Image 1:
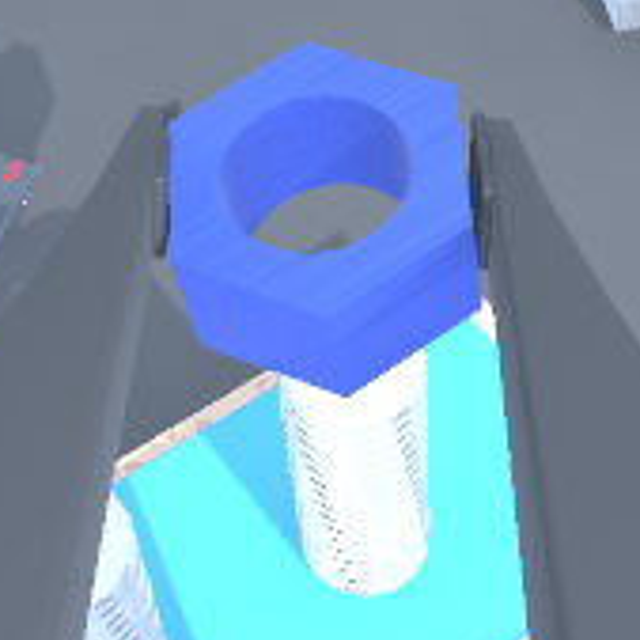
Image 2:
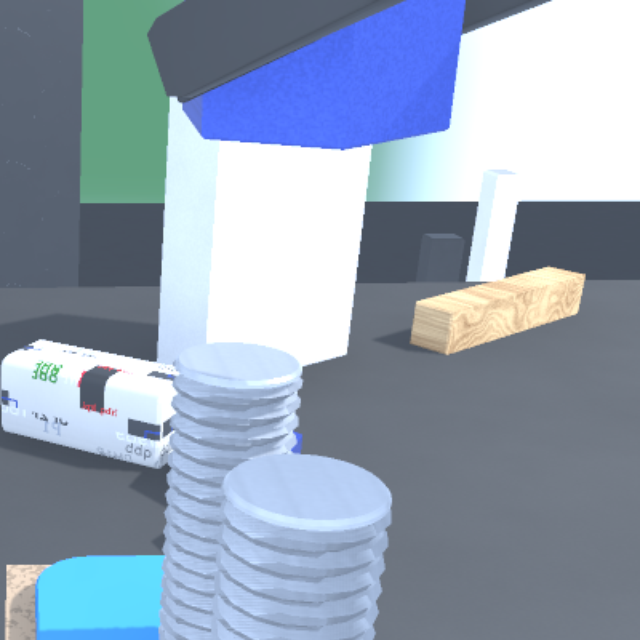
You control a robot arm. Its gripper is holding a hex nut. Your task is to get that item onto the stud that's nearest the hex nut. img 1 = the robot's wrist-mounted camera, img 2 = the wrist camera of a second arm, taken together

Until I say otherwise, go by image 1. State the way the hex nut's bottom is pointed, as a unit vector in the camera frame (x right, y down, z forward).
[0.14, 0.62, 0.77]
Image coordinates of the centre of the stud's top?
(350, 359)
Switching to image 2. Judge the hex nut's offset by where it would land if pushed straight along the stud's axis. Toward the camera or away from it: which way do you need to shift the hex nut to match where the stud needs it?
Away
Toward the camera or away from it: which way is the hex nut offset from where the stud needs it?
Toward
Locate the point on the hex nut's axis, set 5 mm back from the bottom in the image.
(312, 72)
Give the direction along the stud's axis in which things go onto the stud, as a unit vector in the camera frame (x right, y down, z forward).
[-0.02, 0.91, 0.41]
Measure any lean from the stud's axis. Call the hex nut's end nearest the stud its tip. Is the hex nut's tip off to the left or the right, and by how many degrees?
The right, 2°
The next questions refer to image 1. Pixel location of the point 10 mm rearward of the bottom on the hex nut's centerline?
(320, 196)
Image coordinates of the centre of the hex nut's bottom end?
(335, 258)
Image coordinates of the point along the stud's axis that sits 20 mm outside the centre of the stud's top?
(342, 254)
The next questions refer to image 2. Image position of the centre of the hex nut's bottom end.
(309, 121)
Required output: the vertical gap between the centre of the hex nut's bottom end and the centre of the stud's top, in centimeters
2.84 cm
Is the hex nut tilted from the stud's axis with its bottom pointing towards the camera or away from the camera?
Away
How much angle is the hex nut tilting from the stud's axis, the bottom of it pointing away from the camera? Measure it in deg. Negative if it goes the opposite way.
4
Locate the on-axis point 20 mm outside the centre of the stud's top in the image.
(252, 193)
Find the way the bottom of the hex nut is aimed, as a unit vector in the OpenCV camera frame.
[0.02, 0.88, 0.47]
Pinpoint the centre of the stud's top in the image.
(238, 360)
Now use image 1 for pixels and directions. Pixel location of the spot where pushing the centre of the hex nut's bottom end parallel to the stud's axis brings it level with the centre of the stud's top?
(348, 410)
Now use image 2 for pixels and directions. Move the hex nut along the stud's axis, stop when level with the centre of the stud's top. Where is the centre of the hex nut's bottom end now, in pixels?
(284, 370)
